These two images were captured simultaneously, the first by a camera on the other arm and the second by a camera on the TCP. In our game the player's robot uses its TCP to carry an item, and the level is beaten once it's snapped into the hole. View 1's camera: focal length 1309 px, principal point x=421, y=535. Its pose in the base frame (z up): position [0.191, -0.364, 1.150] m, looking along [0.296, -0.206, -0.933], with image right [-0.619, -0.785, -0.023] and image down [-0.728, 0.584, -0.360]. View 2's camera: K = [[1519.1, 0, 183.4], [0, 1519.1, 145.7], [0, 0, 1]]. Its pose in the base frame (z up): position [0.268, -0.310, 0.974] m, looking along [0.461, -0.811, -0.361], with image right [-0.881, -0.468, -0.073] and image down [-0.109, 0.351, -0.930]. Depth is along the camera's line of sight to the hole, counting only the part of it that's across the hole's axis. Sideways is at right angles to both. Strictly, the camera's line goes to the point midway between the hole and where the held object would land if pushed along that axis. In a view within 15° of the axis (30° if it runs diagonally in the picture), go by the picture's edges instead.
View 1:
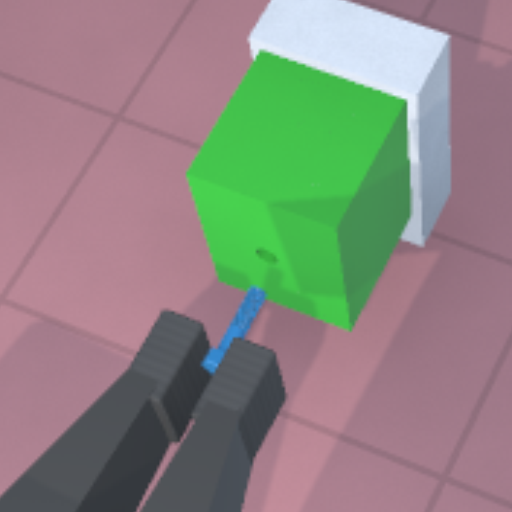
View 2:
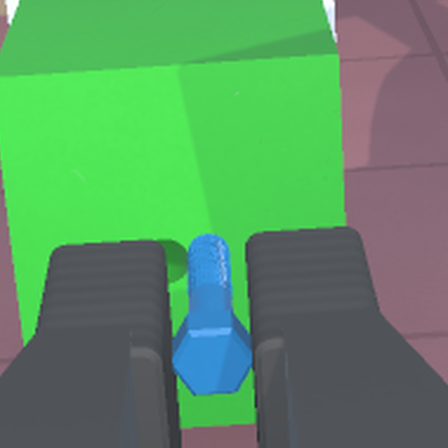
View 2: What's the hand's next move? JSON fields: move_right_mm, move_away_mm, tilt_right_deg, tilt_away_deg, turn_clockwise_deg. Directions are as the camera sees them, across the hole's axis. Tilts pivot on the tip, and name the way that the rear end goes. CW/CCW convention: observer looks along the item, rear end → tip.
{"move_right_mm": -4.3, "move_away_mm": 6.7, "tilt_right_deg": 0, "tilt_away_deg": -2, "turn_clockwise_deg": 0}
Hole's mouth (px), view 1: x=267, y=256
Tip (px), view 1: x=258, y=291
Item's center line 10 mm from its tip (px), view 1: x=237, y=330
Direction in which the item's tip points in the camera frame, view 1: [0.40, -0.87, 0.28]
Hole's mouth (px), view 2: x=164, y=261
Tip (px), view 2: x=208, y=251
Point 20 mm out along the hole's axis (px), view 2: x=161, y=357
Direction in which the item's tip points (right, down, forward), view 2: [0.00, -0.40, 0.92]
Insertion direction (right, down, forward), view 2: [0.00, -0.36, 0.93]
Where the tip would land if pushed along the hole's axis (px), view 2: x=207, y=201
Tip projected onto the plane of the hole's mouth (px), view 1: x=283, y=247
